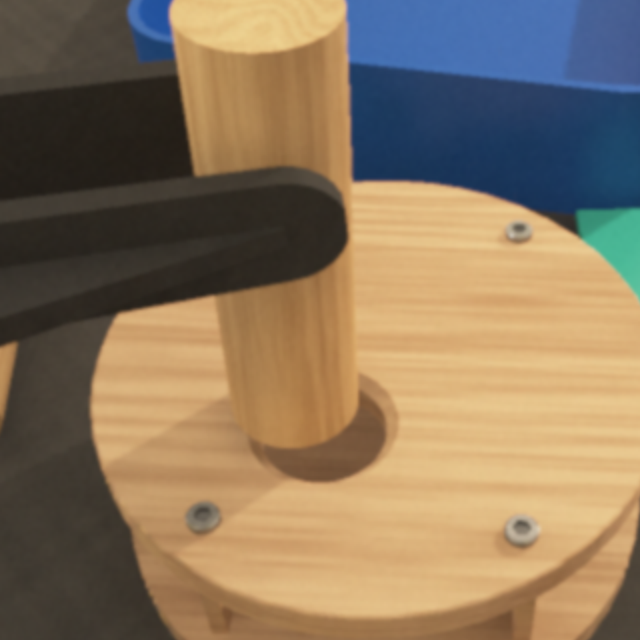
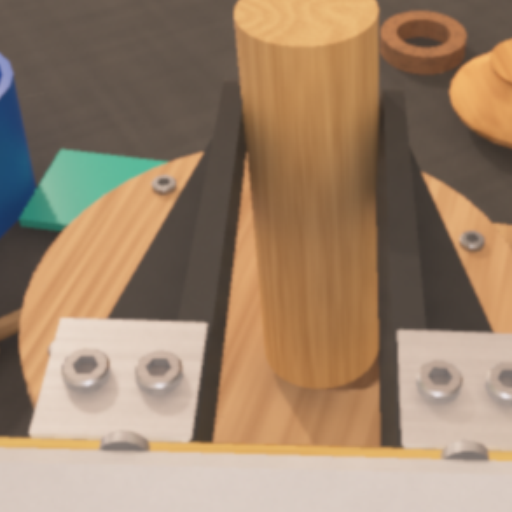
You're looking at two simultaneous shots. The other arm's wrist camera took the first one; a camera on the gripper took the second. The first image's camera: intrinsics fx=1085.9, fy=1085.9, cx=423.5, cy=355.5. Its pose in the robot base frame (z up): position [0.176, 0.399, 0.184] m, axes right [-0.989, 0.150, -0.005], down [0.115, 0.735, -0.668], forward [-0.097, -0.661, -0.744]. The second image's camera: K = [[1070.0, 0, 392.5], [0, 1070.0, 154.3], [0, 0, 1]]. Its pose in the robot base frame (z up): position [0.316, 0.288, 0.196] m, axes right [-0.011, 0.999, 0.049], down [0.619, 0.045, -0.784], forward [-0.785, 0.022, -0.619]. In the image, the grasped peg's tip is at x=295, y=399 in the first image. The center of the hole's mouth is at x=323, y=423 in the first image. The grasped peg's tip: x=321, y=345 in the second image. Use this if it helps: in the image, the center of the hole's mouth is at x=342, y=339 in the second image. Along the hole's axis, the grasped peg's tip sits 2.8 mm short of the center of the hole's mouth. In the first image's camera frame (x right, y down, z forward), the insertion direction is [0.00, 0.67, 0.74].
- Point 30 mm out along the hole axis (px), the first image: x=308, y=297
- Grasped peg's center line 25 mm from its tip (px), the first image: x=284, y=288
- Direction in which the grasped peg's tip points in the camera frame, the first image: [-0.02, 0.70, 0.71]
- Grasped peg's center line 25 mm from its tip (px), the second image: x=317, y=244
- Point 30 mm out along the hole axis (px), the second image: x=345, y=222
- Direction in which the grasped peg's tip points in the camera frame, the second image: [-0.01, 0.81, 0.59]
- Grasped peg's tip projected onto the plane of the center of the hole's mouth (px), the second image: x=321, y=355
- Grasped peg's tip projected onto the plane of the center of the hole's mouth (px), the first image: x=296, y=409

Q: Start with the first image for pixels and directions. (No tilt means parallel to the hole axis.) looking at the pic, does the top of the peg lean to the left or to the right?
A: right

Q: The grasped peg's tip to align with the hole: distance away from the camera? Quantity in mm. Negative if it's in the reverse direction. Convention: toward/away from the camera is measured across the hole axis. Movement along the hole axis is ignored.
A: -4

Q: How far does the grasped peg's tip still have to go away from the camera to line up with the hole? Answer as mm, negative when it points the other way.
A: -4

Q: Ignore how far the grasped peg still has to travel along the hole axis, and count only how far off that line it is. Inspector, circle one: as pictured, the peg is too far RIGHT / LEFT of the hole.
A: Left

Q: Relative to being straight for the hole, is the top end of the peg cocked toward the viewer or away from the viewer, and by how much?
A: Away from the viewer, 2°

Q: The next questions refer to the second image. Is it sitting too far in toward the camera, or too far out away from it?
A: Too far in toward the camera
